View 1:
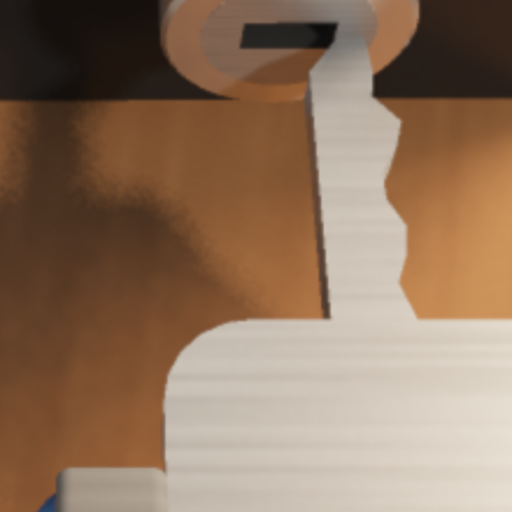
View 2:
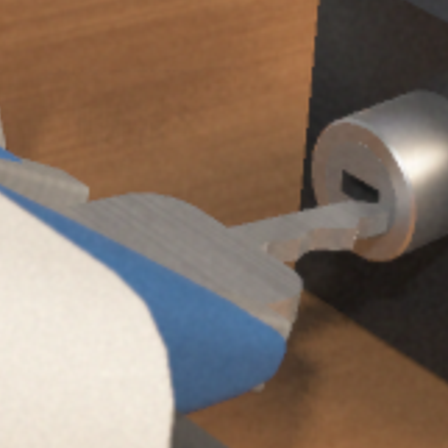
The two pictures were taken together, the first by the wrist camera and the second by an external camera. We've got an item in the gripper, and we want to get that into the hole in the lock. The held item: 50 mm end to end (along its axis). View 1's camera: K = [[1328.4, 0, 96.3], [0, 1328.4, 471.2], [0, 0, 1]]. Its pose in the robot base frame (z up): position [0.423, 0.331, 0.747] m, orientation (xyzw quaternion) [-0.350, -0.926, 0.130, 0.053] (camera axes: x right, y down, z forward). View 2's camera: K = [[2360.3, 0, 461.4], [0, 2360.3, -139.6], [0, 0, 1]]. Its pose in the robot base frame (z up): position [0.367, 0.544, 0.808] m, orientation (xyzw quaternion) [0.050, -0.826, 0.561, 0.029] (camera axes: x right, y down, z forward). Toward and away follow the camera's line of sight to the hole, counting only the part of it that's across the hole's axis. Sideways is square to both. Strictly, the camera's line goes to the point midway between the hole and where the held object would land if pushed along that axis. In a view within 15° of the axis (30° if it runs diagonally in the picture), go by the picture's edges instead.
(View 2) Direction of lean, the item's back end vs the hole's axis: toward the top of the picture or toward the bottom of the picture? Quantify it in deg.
Up, 7°
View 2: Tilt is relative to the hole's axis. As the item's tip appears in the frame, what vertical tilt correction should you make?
Tip tilted up
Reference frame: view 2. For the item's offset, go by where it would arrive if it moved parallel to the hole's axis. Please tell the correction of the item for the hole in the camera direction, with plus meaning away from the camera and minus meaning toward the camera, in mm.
+2.4 mm
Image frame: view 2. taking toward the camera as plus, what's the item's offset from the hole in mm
+2.4 mm
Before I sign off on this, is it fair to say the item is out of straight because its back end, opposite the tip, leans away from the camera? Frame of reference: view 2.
No
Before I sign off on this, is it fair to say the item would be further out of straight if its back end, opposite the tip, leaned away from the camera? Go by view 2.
No
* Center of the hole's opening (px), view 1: (288, 35)
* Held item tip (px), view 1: (347, 51)
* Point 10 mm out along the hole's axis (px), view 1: (295, 166)
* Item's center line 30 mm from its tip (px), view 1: (387, 438)
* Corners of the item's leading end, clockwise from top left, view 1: (337, 37), (364, 37), (357, 65), (331, 65)
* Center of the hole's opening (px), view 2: (360, 191)
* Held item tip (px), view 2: (382, 217)
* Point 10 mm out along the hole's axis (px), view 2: (298, 217)
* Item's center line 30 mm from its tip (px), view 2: (188, 263)
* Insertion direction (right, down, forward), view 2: [0.69, -0.20, 0.70]
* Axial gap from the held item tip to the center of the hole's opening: 0.4 mm
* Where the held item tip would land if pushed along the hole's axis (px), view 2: (384, 216)
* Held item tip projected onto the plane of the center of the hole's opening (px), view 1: (347, 47)
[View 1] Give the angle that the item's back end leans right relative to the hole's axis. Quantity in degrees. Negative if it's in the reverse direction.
1
